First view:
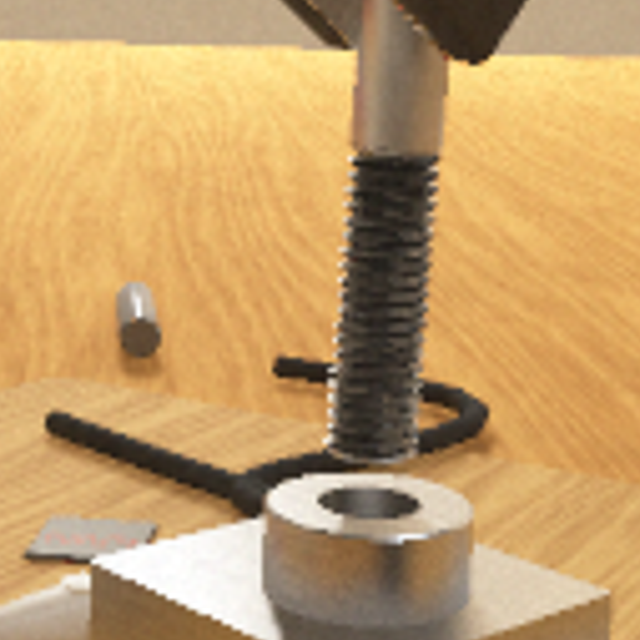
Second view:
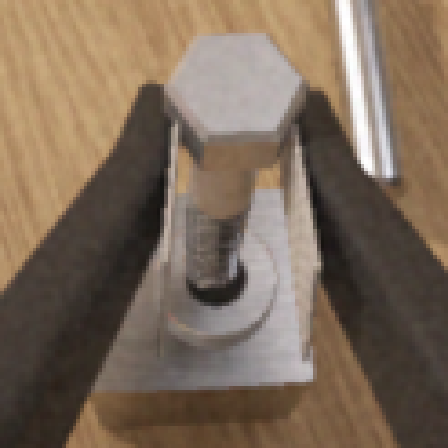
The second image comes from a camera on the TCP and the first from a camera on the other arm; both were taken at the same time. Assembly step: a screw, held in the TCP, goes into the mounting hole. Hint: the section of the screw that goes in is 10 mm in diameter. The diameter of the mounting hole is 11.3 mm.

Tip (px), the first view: (370,452)
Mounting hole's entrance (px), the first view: (369,502)
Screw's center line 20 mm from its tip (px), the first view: (385,270)
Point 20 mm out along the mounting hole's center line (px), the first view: (378,320)
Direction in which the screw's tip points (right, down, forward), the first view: [-0.07, 0.98, 0.20]
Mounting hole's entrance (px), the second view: (216,277)
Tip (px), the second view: (209,263)
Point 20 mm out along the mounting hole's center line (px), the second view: (221,241)
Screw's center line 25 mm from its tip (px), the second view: (218,209)
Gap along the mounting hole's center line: 5.0 mm
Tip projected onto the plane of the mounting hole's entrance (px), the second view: (208,272)
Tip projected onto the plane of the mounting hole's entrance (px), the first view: (368,497)
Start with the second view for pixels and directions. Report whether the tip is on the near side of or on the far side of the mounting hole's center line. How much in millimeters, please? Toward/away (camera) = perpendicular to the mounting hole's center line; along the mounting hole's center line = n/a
Far side, 0.9 mm
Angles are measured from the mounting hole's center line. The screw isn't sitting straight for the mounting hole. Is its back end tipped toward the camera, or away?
Away
